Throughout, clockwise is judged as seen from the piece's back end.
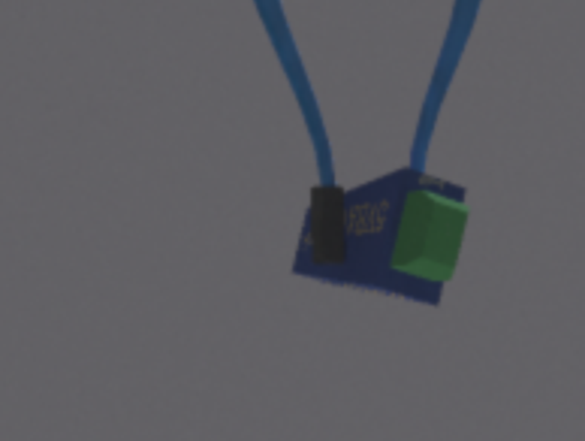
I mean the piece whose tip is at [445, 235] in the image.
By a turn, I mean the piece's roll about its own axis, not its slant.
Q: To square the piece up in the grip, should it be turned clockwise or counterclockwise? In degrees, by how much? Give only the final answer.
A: Clockwise, 16 degrees
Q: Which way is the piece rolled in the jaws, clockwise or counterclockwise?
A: Counterclockwise
